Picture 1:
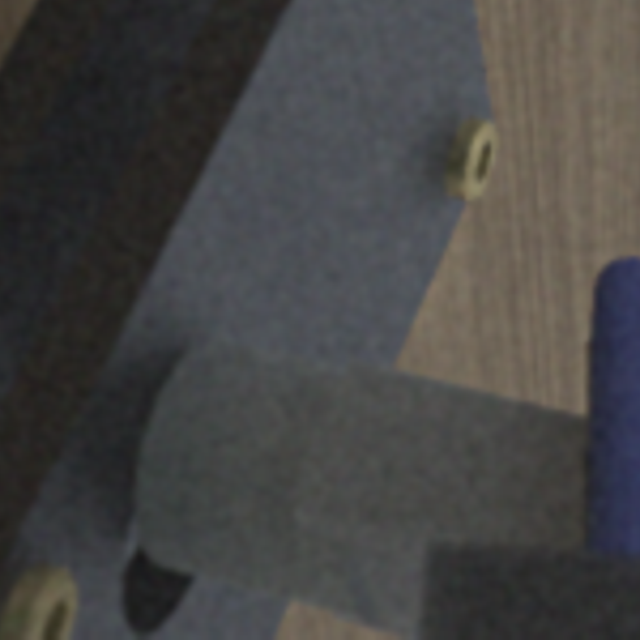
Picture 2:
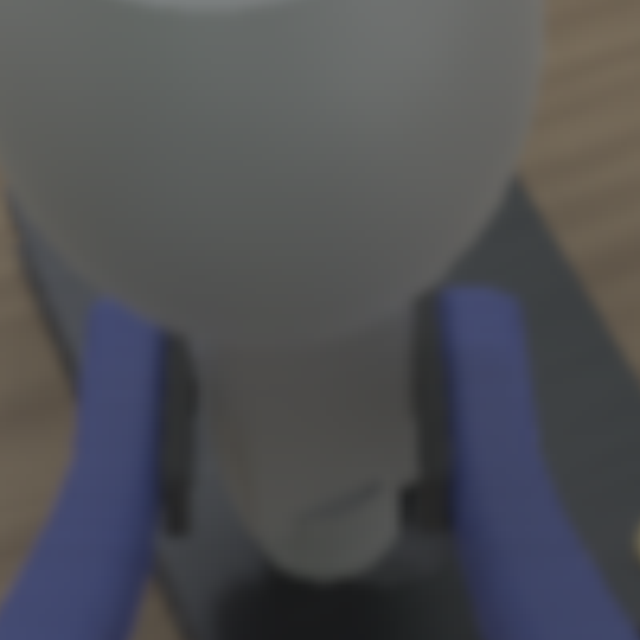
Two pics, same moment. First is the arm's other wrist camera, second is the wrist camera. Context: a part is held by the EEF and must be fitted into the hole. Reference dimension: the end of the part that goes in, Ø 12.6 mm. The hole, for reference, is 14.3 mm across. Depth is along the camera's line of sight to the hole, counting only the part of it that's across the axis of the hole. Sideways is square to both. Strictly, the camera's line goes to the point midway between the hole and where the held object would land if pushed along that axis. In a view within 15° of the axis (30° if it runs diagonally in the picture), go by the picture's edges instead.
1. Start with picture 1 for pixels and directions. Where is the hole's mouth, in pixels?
(180, 509)
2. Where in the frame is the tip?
(184, 448)
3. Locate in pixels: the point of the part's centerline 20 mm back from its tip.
(519, 535)
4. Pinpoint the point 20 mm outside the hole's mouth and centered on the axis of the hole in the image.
(509, 614)
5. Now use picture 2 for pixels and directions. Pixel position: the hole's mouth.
(387, 507)
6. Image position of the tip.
(326, 513)
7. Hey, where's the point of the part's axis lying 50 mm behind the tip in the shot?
(280, 205)
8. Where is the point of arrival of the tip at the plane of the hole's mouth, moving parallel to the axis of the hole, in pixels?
(326, 516)
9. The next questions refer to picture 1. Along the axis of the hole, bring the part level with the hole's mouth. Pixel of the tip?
(176, 445)
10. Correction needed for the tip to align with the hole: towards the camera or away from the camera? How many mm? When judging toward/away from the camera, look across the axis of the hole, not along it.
away, 4.1 mm
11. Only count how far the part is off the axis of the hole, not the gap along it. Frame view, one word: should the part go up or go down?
down
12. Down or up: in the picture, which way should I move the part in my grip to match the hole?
down
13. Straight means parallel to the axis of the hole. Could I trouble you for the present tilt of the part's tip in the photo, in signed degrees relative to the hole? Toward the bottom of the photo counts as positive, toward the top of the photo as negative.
+2°
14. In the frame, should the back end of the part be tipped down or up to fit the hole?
down
